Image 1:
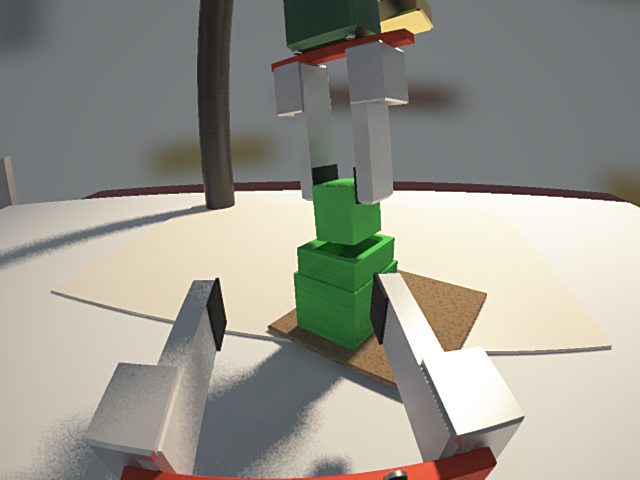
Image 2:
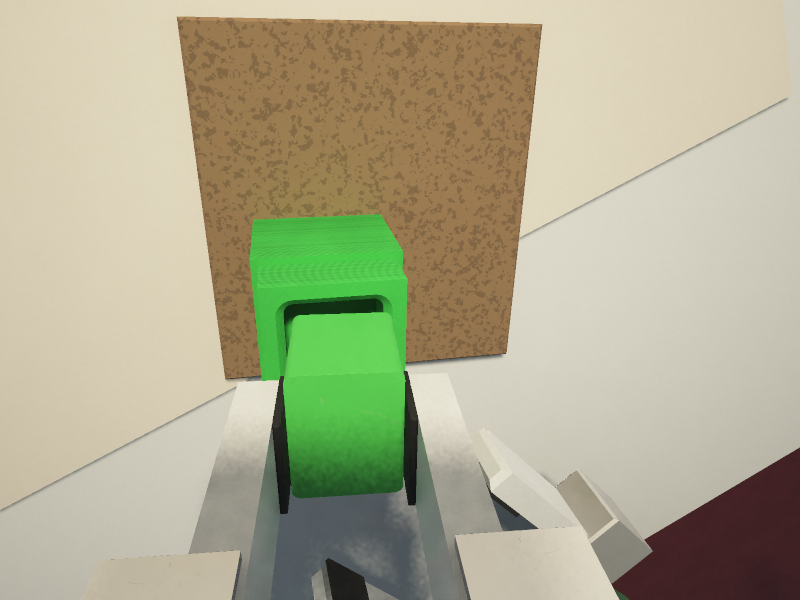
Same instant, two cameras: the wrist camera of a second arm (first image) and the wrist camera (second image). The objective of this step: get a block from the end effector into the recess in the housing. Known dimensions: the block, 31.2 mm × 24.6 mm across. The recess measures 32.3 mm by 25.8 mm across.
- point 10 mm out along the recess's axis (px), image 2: [340, 380]

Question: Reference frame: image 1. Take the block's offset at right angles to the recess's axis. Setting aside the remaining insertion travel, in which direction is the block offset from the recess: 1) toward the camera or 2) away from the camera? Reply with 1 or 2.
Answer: 1
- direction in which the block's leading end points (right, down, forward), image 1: [0.08, 0.96, 0.28]
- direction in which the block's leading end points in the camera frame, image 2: [-0.10, -0.40, 0.91]
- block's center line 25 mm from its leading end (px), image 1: [346, 190]

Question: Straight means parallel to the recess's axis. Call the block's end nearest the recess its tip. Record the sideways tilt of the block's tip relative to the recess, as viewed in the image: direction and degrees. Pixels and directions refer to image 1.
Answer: Right, 4°

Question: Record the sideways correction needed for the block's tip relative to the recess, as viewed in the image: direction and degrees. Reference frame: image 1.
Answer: Left, 4°
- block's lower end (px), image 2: [344, 368]
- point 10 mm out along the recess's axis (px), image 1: [347, 225]
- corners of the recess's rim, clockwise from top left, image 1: [311, 246], [344, 230], [381, 238], [351, 257]

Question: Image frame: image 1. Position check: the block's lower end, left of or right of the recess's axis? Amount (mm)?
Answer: right, 1 mm

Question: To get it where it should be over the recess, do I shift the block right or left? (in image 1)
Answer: left
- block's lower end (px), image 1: [350, 234]
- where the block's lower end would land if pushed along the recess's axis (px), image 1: [350, 242]

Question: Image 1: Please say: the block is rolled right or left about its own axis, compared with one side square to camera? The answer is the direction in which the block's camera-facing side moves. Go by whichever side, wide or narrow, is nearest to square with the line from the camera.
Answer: left
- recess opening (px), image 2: [336, 359]
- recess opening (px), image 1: [347, 242]
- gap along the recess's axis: 5 mm
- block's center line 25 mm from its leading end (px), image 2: [346, 426]
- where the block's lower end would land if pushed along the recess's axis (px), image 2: [342, 359]

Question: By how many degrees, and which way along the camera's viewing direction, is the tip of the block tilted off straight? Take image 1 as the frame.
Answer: 4° toward the camera

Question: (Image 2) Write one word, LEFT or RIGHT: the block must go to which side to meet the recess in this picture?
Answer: LEFT
